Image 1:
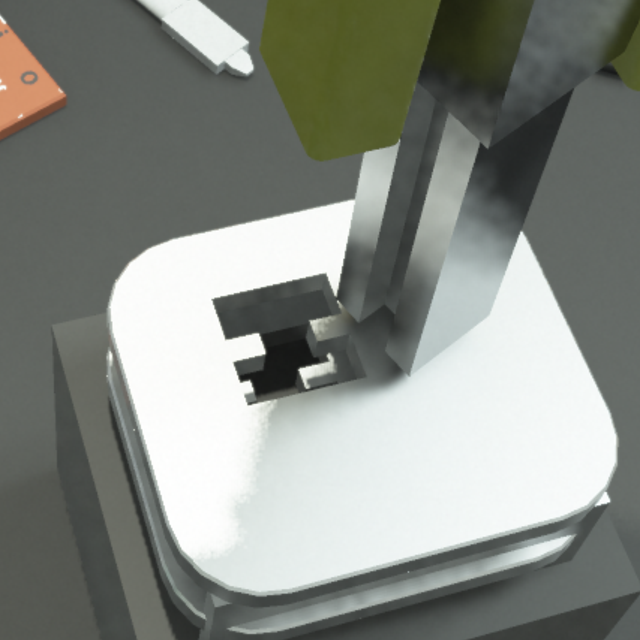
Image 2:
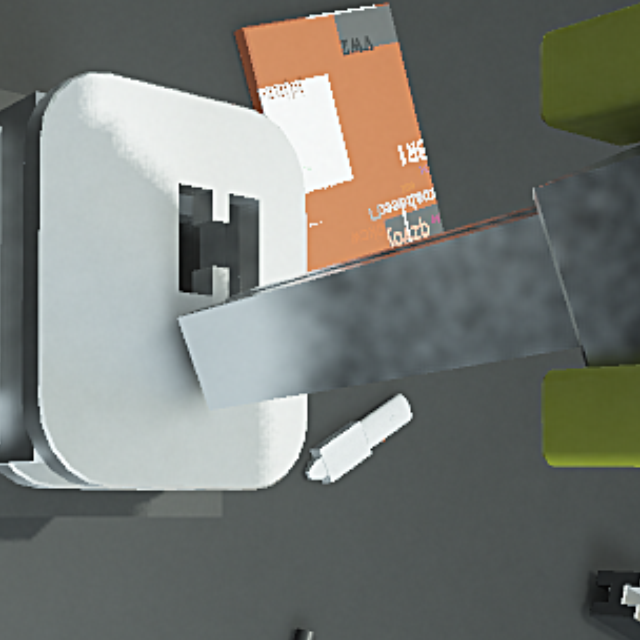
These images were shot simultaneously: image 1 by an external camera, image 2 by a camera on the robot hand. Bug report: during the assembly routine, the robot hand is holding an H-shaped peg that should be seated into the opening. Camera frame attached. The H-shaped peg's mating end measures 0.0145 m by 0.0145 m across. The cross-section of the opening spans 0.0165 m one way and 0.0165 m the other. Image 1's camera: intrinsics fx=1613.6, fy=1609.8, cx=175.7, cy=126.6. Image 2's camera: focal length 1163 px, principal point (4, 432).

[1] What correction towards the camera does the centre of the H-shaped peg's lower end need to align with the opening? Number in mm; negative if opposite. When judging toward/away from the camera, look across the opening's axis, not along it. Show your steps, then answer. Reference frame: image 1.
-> Image 1: tip at (411, 308), opening at (287, 337)
Image 2: tip at (225, 349), opening at (220, 244)
Let g be the gap along the axis, d the offset away from image 1's camera, and s the offset to the right in image 1
s ≈ 14.9 mm
In image 1 it looks 7.3 mm out along the axis: 0.49 g + 0.87 d - 0.06 s = 7.3
In image 2 it looks -3.0 mm out along the axis: 0.69 g + 0.45 d - 0.56 s = -3.0
Solving: g = 2.5 mm, d = 8.0 mm
So: +8.0

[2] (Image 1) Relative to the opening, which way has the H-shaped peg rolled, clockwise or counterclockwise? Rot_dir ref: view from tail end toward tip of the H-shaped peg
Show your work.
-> Across its tip, its midline runs from (378, 273) to (446, 344)
Matched to the opening, that would run from (394, 266) to (429, 352)
So it's rolled about 22° counterclockwise
So: Counterclockwise

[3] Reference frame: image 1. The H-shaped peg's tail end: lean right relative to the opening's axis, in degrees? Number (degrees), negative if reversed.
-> -1

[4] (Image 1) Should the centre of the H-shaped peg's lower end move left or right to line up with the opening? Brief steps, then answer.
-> Tip at (411, 308), opening at (287, 337)
Gap along the axis ≈ 2.6 mm
Pushed straight in, it lands at (408, 318)
Its miss has a component of 111.8 px right
Scale that way ≈ 7.5 px/mm
Offset = 111.8 / 7.5 = 14.9 mm
So: Left

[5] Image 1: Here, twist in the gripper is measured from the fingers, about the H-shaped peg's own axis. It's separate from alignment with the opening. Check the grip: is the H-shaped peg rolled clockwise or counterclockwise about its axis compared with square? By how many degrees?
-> Counterclockwise, 21°

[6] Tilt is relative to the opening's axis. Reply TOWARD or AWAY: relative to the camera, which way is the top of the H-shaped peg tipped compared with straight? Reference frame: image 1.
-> TOWARD

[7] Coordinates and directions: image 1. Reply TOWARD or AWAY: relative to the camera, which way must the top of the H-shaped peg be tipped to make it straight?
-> AWAY
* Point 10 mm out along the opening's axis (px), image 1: (295, 300)
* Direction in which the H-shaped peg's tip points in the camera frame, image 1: [-0.01, 0.55, 0.83]
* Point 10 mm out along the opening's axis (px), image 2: (267, 231)
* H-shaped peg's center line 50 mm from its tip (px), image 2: (518, 281)
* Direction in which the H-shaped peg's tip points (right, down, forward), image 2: [-0.50, 0.10, 0.86]
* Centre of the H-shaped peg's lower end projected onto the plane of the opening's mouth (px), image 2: (214, 351)
